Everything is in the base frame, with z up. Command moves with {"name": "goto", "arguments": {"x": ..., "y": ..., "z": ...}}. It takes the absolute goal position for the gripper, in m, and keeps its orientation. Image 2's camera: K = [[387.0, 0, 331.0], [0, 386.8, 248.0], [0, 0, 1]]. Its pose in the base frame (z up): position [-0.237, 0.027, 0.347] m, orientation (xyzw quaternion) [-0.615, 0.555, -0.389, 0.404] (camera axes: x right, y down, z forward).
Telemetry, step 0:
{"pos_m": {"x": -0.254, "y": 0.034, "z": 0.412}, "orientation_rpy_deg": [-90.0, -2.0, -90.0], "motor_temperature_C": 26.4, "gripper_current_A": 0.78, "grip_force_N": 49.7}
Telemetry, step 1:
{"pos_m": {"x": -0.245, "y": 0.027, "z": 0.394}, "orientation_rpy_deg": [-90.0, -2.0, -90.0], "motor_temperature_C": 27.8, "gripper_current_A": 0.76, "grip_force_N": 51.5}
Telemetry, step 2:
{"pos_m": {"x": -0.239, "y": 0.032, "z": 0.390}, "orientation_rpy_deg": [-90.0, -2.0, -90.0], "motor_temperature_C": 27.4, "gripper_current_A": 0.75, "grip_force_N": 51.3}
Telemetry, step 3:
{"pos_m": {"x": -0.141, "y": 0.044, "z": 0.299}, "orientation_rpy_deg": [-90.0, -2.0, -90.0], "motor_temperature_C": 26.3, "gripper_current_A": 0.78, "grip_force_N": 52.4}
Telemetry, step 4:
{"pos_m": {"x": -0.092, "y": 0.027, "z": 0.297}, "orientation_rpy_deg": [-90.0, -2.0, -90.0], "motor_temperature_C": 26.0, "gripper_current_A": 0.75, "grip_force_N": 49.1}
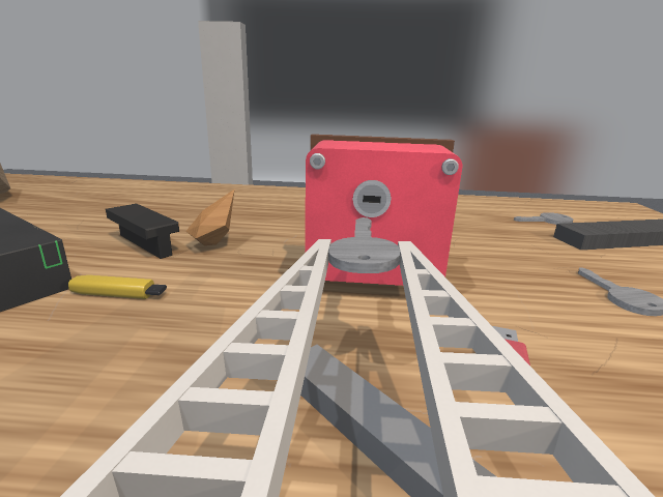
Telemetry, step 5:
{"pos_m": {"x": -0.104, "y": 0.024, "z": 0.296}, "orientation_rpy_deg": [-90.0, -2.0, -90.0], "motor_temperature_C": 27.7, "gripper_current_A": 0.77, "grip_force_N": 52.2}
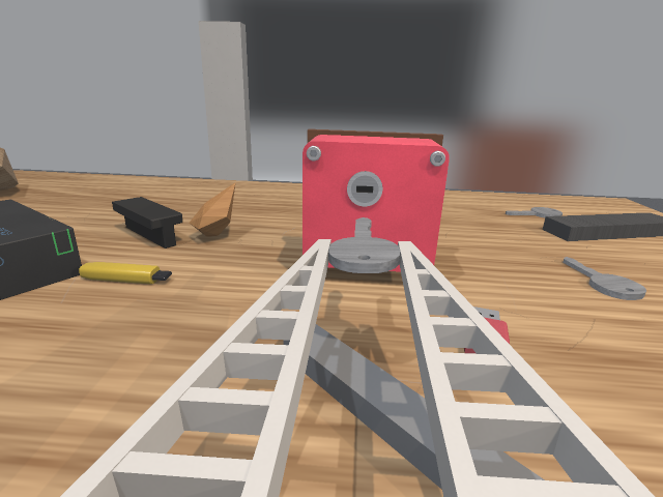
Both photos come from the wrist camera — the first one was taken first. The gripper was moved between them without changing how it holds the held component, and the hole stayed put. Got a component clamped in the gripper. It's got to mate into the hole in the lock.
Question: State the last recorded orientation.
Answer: [-90.0, -2.0, -90.0]
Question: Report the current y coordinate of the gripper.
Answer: 0.024 m
